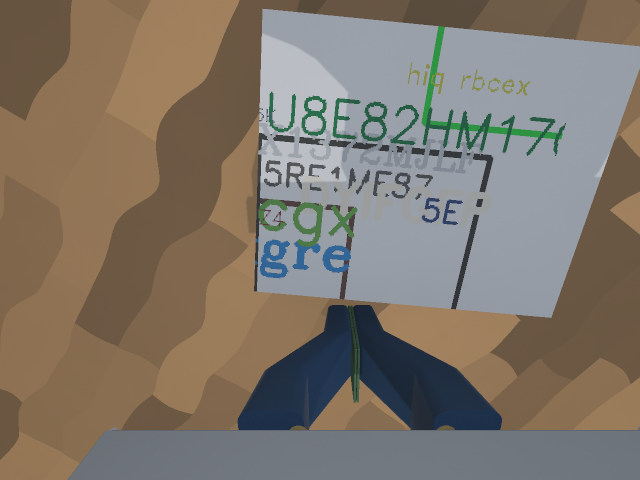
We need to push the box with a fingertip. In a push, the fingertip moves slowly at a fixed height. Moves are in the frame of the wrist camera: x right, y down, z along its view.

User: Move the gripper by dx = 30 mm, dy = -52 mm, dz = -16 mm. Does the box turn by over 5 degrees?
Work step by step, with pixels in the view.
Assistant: The push goes from (350, 327) to (431, 205).
In the view, it goes mostly up.
The center of mass is at (406, 176).
The push's line passes right of the center of mass.
Pushing up, right of the center of mass, turns it counterclockwise.
Answer: Yes

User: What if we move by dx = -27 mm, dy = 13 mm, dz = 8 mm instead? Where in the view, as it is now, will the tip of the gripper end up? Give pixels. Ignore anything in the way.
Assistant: (291, 350)

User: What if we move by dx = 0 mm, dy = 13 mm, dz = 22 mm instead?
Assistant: (345, 341)
